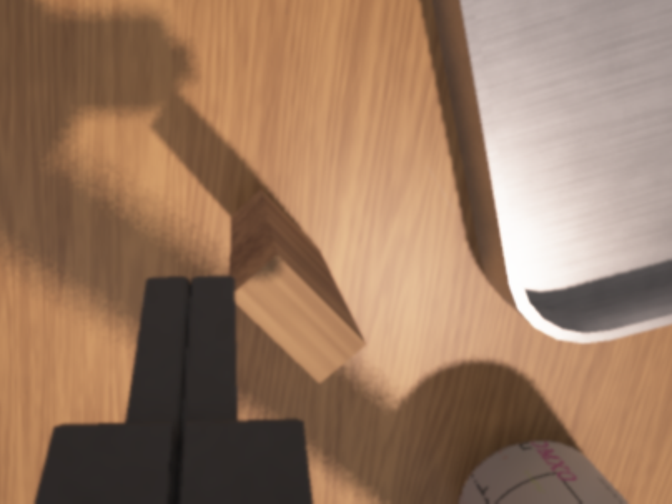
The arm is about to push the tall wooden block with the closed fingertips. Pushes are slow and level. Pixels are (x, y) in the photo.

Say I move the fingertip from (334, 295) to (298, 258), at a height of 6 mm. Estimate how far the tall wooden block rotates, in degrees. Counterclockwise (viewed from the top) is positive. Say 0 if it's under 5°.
0
